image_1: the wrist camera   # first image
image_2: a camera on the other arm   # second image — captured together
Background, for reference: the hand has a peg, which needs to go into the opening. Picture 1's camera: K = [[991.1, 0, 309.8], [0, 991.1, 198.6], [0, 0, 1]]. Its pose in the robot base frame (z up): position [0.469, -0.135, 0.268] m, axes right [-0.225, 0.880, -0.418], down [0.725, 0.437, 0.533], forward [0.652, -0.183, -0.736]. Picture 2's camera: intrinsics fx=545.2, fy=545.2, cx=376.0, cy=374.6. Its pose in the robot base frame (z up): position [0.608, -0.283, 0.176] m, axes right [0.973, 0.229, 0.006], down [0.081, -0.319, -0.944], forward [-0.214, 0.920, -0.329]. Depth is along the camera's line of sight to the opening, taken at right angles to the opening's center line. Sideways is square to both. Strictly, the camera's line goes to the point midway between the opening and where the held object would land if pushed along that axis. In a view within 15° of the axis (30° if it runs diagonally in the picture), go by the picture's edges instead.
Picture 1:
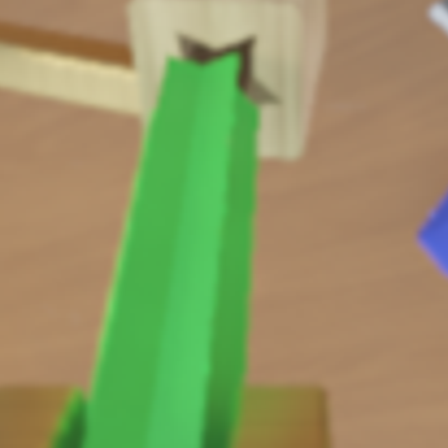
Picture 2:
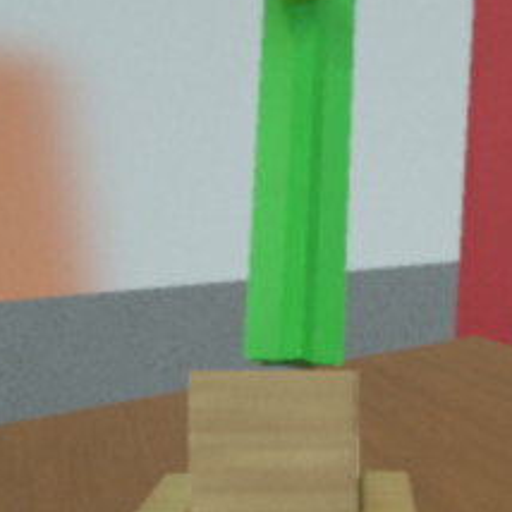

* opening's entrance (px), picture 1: (218, 81)
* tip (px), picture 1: (204, 95)
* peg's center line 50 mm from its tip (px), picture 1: (176, 299)
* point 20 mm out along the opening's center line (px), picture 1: (195, 145)
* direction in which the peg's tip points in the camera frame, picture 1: [-0.01, -0.61, 0.79]
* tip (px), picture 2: (291, 363)
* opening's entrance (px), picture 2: (283, 370)
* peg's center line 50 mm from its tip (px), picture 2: (303, 120)
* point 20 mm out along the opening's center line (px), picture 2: (282, 269)
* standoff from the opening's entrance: 1 mm
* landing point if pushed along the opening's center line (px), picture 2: (291, 370)
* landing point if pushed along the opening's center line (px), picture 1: (206, 91)

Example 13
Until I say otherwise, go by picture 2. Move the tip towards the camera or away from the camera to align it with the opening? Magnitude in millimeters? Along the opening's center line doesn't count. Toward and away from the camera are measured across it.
away, 3 mm

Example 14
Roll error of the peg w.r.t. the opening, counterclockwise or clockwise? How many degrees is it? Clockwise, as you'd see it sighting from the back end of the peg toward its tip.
clockwise, 1 degree

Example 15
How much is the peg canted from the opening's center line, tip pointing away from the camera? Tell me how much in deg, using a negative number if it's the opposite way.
-6

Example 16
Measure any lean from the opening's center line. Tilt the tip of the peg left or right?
Right

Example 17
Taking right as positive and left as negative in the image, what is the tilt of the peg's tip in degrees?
-3°
